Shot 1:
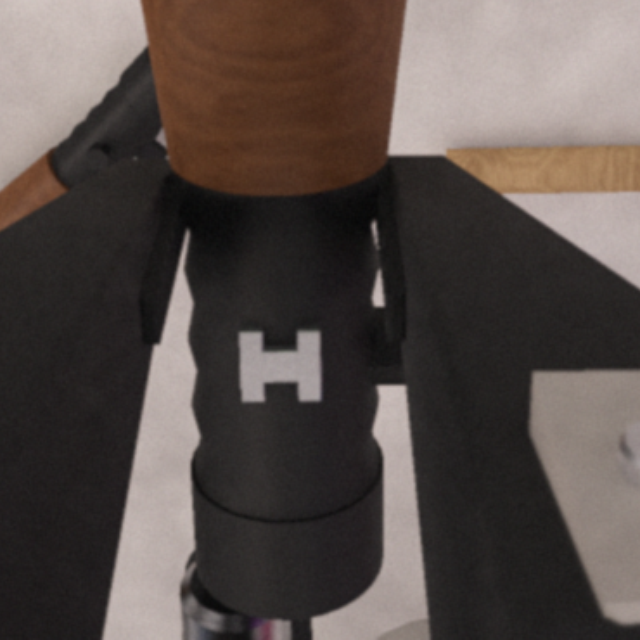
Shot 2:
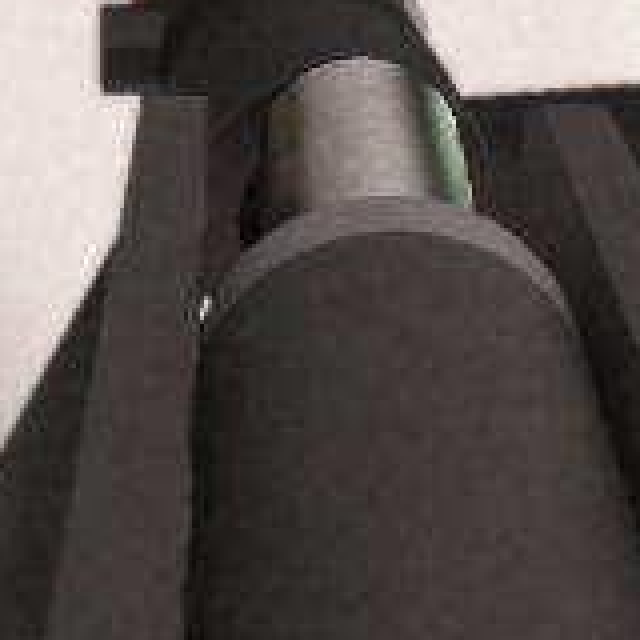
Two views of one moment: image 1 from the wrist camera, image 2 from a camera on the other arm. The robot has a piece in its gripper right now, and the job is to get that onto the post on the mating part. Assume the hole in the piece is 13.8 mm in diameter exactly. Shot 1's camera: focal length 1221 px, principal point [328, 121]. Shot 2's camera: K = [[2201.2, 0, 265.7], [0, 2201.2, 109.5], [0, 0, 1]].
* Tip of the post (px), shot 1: [234, 579]
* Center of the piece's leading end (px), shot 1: [289, 554]
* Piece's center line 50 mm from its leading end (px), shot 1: [278, 145]
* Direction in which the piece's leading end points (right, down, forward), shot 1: [0.01, 0.94, 0.34]
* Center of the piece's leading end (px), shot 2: [341, 216]
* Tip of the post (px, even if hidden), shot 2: [358, 145]
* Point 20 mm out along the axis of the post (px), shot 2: [345, 39]
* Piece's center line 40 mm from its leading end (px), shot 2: [272, 14]
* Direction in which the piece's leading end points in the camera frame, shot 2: [0.11, 0.38, -0.92]
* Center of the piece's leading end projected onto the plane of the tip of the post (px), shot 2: [343, 235]
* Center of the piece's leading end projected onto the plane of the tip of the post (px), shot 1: [290, 574]
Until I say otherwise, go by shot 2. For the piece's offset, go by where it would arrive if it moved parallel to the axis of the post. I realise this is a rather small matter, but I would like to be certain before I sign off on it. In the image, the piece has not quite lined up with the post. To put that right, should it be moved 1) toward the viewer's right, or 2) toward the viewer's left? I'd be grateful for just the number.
1
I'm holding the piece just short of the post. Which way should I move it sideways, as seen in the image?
Right.
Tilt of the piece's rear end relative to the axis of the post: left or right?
Left
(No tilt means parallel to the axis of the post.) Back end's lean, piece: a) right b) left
b
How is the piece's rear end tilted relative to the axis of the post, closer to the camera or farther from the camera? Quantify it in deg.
Closer, 1°
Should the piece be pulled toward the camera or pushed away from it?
pulled
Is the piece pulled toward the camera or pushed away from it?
pushed
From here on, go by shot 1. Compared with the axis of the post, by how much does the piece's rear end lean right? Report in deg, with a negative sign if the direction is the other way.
0
